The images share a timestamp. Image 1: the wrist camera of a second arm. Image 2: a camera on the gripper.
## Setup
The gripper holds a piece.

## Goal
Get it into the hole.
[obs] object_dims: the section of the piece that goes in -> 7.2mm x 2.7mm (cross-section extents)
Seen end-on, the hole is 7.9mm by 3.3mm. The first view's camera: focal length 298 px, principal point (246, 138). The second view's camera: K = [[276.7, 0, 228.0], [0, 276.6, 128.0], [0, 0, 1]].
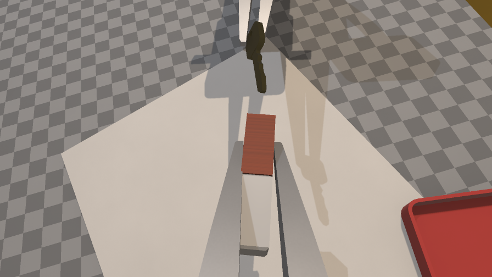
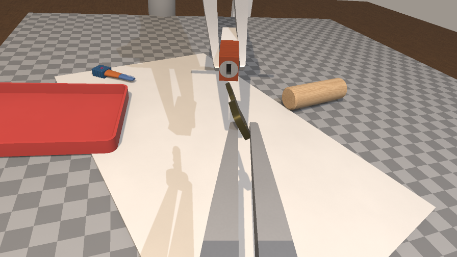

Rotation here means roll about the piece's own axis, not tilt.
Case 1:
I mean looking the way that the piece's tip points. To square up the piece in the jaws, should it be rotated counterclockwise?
no

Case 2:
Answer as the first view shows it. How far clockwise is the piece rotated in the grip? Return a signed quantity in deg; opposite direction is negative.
24.4
